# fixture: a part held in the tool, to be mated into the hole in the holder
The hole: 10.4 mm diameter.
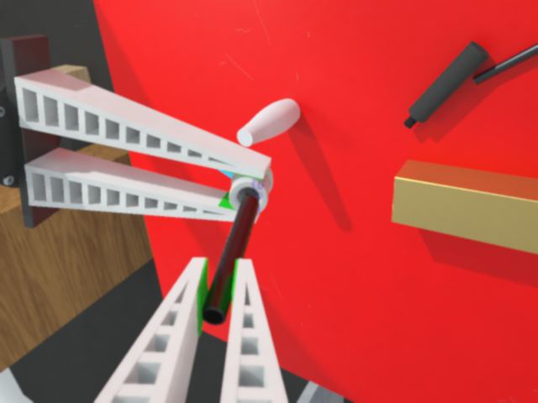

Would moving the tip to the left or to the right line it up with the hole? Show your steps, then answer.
Tip at (250, 203), hole at (248, 198)
Gap along the axis ≈ 9.6 mm
Pushed straight in, it lands at (252, 193)
Its miss has a component of 2.8 px to the right
Scale that way ≈ 2.23 px/mm
Offset = 2.8 / 2.23 = 1.3 mm
Answer: left

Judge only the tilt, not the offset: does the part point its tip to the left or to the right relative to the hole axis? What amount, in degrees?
right, 4°

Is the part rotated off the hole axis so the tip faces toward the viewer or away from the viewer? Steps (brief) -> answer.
Tip at (250, 203)
50 mm back along its center line: (222, 286)
If it were straight, that would be at (235, 275)
The difference has a component of 15.1 px away from the viewer
At about 2.44 px/mm, that's 15.1 / 2.44 = 6.2 mm
Its rear end leans asin(6.2 / 50) = 7° that way, so its tip points toward the viewer
Answer: toward
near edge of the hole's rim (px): (250, 188)
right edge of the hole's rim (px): (259, 200)
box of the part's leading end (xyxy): [241, 195, 259, 211]
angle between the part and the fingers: 13°
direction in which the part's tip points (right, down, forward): [0.14, -0.55, 0.82]
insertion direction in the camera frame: [0.05, -0.46, 0.89]
